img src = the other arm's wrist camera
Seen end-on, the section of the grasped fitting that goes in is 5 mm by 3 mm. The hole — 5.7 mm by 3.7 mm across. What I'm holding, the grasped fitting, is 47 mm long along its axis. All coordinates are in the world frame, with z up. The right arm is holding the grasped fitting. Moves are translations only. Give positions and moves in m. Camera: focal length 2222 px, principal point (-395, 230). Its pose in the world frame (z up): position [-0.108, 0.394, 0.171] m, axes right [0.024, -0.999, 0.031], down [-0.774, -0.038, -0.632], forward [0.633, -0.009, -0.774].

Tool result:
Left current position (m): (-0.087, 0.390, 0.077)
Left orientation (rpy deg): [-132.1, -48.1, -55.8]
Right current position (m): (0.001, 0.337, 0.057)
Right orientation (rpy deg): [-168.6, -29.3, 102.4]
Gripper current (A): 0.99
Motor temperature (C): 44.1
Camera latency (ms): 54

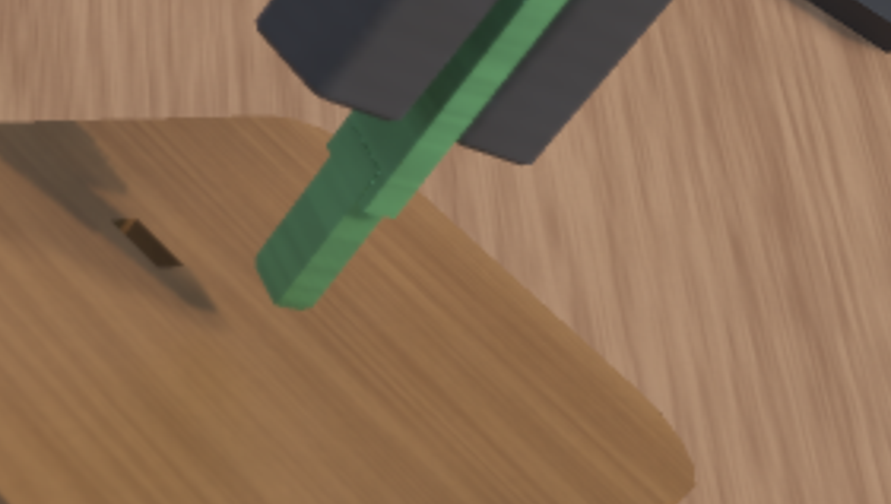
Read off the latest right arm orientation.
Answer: [-168.6, -29.3, 102.4]
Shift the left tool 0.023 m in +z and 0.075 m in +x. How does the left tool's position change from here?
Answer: (0.075, 0.000, 0.023)
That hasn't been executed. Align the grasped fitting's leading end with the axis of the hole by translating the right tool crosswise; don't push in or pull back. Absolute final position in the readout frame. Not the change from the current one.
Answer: (0.009, 0.343, 0.057)
